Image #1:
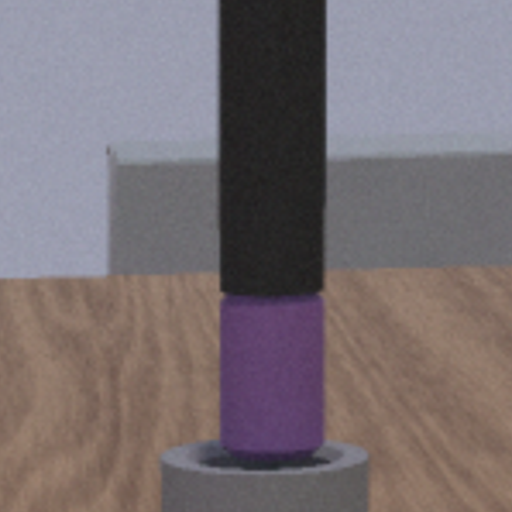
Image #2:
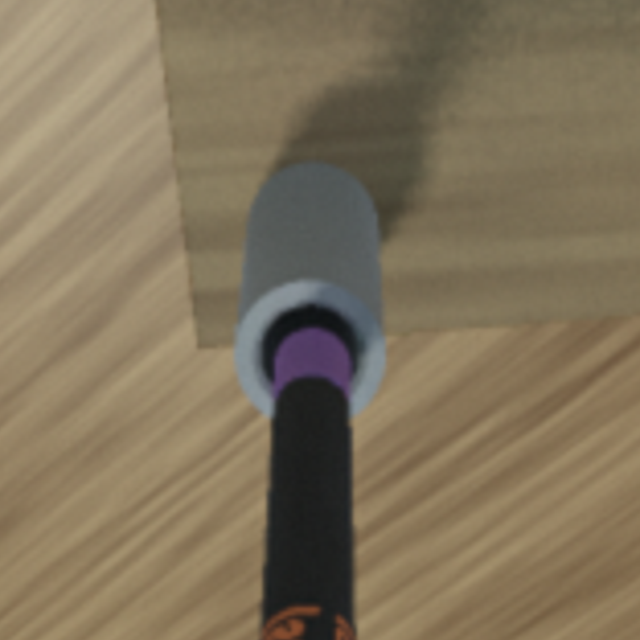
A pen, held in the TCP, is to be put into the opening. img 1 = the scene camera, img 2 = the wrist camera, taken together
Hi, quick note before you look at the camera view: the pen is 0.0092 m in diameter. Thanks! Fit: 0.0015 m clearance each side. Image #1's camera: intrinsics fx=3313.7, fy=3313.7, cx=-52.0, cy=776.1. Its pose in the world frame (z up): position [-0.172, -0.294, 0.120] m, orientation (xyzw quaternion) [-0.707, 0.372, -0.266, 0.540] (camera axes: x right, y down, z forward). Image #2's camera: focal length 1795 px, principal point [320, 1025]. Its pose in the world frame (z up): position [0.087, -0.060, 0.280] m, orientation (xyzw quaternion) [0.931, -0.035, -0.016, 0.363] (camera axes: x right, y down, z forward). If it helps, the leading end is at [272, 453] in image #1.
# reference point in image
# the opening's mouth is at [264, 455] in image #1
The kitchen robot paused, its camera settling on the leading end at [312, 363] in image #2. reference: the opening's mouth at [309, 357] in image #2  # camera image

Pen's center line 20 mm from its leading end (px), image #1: [272, 225]
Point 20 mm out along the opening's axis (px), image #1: [264, 227]
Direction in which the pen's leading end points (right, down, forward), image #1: [0.03, 0.96, 0.28]
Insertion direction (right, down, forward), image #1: [0.03, 0.96, 0.28]
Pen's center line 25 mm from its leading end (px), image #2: [311, 454]
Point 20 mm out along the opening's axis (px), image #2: [308, 429]
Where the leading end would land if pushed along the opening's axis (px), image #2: [312, 362]
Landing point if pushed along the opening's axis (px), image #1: [272, 455]
